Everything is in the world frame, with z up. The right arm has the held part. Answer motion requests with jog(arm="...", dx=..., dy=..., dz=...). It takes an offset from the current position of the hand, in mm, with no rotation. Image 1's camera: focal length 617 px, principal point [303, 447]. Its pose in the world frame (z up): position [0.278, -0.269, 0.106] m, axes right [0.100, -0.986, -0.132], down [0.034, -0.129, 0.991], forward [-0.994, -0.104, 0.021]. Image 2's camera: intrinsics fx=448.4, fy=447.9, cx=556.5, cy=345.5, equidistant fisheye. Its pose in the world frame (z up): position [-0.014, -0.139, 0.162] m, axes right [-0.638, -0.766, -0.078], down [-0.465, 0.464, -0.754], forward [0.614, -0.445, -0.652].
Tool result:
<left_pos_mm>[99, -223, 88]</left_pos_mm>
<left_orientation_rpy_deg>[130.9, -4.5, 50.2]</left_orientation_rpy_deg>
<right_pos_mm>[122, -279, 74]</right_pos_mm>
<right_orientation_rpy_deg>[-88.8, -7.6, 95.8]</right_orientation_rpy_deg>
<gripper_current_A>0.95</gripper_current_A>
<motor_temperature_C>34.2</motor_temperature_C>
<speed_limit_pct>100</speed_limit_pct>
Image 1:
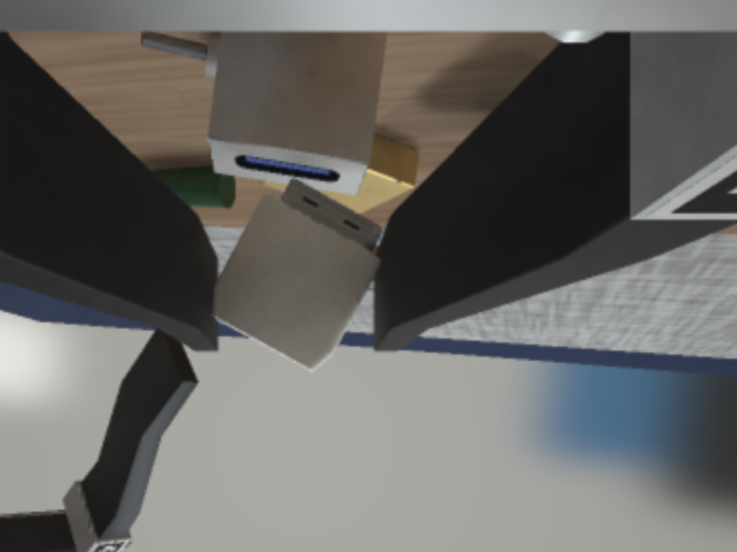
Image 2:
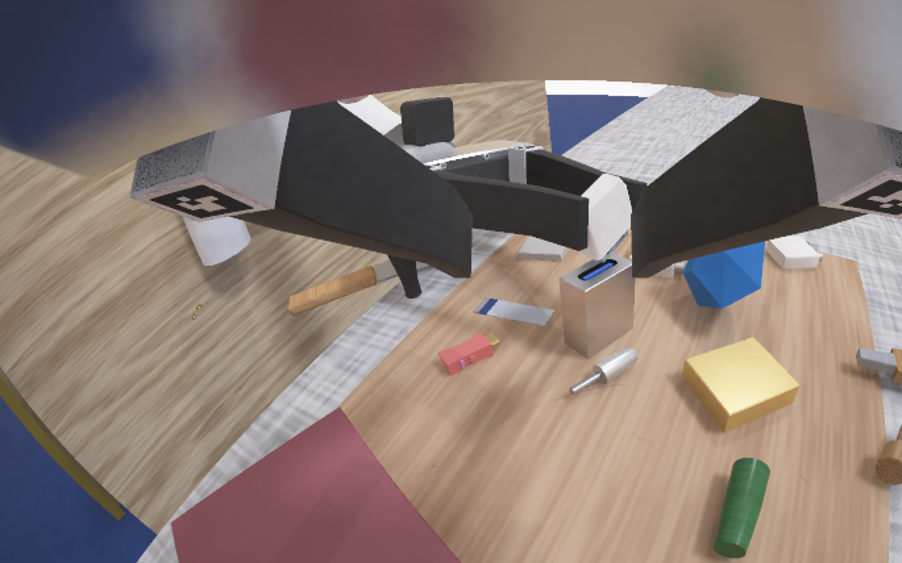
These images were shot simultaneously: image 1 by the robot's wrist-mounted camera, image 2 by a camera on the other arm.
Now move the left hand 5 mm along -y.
jog(arm="left", dx=0, dy=-5, dz=0)

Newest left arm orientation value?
[130.9, -4.5, 50.2]
